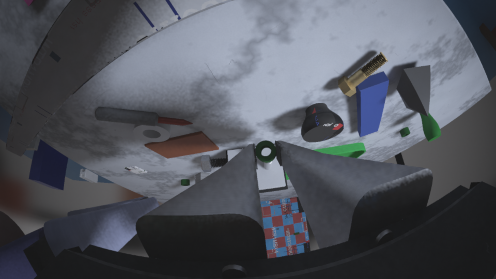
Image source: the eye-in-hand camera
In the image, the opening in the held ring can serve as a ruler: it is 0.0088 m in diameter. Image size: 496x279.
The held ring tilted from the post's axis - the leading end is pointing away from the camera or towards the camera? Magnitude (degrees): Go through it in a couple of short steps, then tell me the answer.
Leading end at (266, 152)
10 mm back along its center line: (265, 150)
If it were straight, that would be at (266, 148)
The difference has a component of 2.1 px towards the camera
At about 1.16 px/mm, that's 2.1 / 1.16 = 1.8 mm
Its rear end leans asin(1.8 / 10) = 10° that way, so its leading end points away from the camera
Answer: 10 degrees away

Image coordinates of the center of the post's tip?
(268, 159)

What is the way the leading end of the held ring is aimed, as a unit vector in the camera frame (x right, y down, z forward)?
[0.17, 0.25, 0.95]

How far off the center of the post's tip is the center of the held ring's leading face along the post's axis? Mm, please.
Hard to tell from this far: about 7 to 25 mm. A closer look would help.

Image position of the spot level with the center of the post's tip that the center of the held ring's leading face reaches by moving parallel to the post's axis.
(266, 158)

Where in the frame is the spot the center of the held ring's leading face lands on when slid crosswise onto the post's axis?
(268, 153)
